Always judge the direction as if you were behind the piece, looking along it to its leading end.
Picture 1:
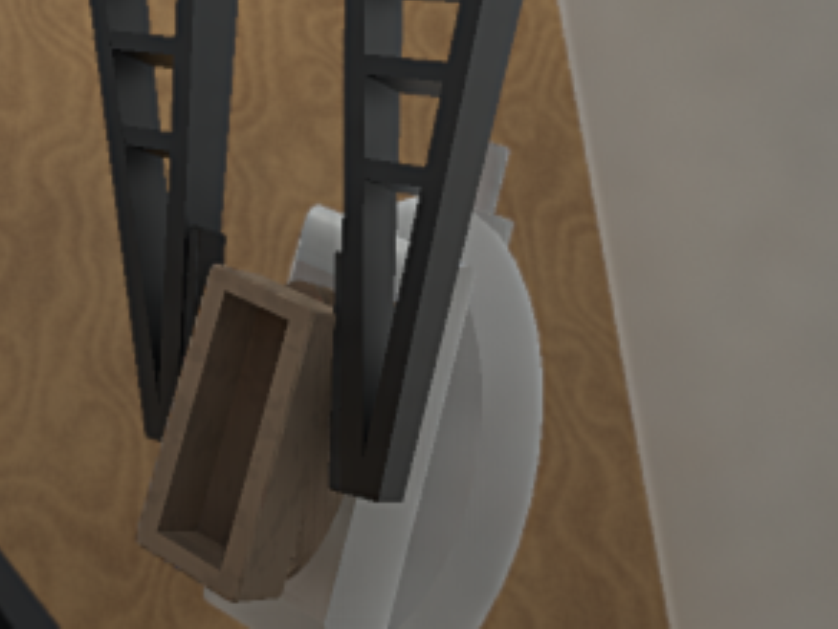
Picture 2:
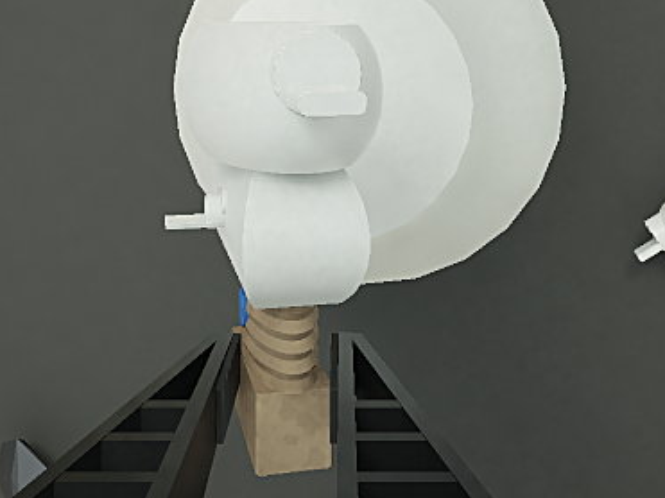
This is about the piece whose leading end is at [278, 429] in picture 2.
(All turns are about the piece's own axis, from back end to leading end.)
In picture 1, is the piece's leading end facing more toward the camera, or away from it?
toward
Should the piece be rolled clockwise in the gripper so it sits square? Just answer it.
yes
